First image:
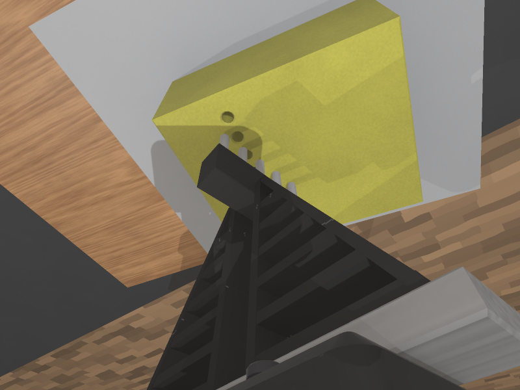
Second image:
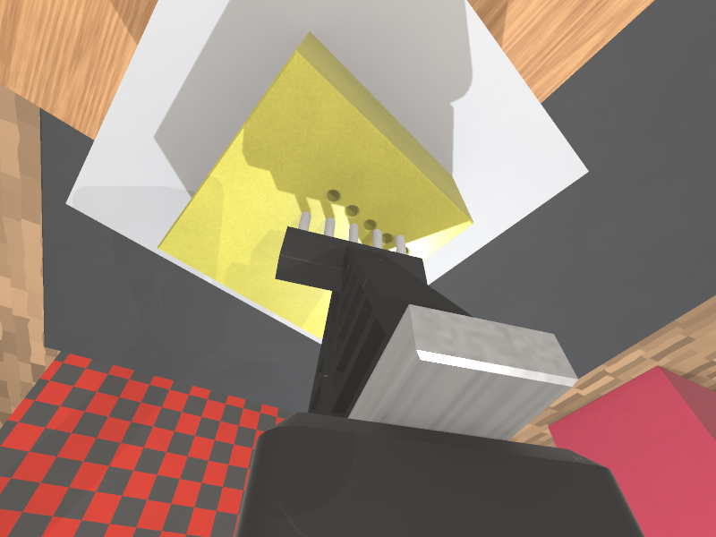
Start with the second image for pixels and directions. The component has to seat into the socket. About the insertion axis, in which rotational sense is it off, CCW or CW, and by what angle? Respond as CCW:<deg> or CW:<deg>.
CCW:27

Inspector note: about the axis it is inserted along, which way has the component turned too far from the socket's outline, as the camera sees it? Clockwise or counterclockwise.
counterclockwise

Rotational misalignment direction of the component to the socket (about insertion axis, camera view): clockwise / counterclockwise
counterclockwise

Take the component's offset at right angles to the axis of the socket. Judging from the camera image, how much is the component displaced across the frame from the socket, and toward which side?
5.2 mm toward the left
